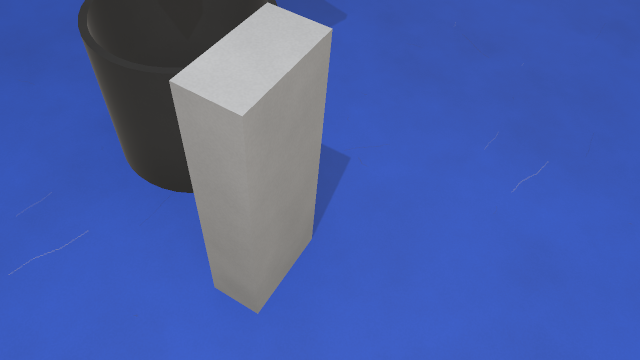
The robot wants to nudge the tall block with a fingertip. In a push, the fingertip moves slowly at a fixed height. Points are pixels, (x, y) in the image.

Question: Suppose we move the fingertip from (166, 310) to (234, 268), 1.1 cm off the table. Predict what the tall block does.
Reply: It slides along with almost no turn.
